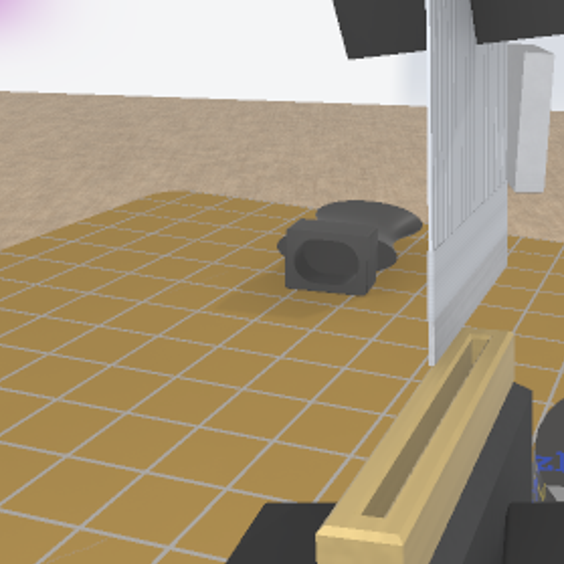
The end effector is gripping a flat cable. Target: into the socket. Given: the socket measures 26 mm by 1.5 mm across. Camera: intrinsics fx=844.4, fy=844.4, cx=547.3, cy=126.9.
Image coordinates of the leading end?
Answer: (473, 308)

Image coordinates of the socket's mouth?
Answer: (436, 407)

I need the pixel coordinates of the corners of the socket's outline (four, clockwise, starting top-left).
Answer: (472, 335), (488, 336), (382, 514), (359, 511)

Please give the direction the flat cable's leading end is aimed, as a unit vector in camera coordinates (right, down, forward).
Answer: [-0.02, 0.98, 0.18]

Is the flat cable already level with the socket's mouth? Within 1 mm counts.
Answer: yes

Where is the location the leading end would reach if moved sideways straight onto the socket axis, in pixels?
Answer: (436, 405)

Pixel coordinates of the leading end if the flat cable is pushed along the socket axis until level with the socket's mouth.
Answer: (473, 309)

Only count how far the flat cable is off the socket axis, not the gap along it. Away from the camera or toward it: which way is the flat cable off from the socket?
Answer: away

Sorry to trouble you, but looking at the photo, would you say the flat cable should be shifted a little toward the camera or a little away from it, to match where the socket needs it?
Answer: toward

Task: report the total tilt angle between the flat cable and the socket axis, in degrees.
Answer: 1°
